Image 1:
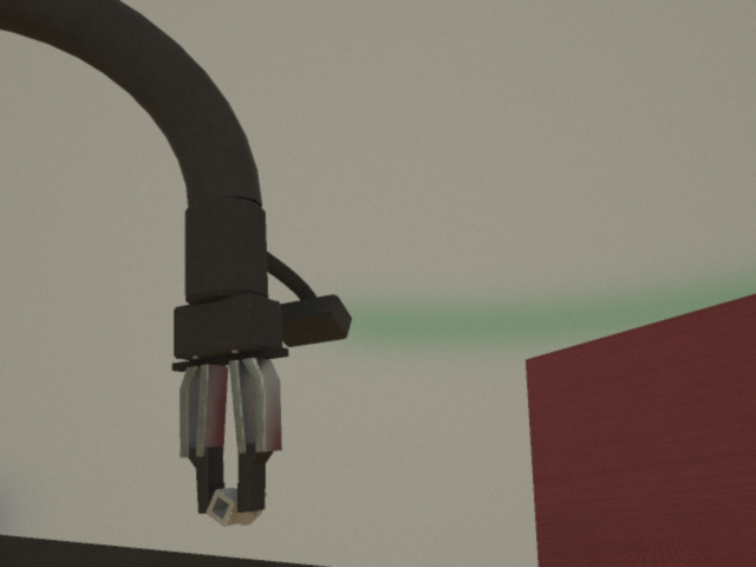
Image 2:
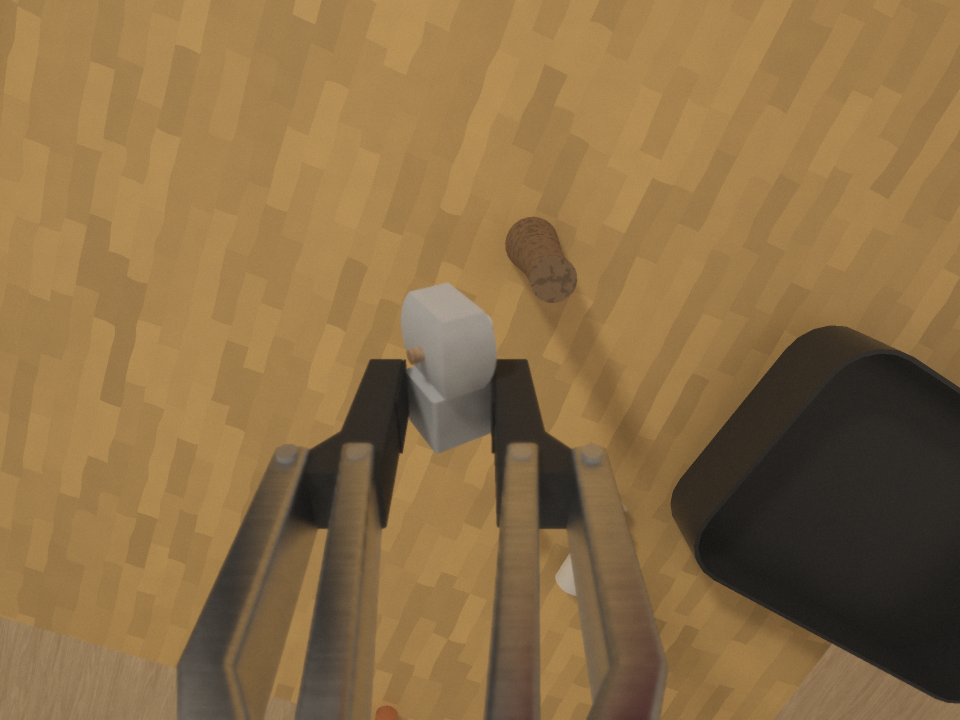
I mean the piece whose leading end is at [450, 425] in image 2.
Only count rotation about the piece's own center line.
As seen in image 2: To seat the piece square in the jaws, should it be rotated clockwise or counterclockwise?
Clockwise
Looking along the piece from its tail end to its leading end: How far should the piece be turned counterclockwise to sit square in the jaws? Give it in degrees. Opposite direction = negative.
-30
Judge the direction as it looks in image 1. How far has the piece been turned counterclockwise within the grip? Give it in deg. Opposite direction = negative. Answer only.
-30
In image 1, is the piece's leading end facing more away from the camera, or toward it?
Toward
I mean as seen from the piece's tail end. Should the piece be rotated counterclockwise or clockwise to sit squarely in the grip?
Clockwise
